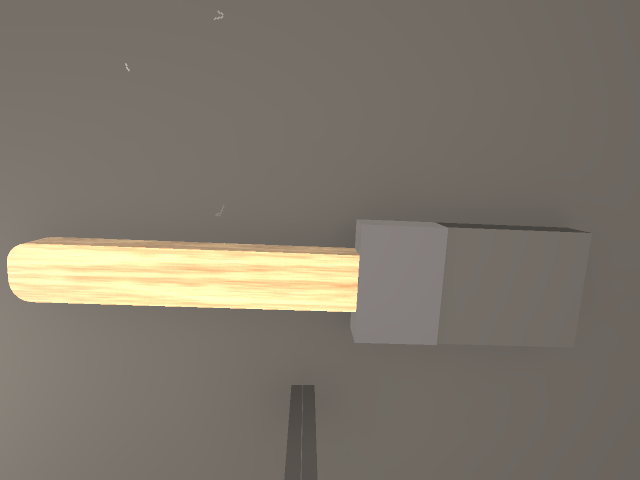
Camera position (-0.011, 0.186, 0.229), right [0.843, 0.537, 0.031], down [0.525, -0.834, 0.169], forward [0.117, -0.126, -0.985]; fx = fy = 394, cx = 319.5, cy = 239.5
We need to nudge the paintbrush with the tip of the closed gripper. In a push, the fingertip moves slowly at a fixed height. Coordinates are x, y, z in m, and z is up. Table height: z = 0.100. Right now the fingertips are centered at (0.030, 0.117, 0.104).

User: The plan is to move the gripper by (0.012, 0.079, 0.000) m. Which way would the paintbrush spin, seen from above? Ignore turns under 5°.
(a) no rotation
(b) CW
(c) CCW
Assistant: c
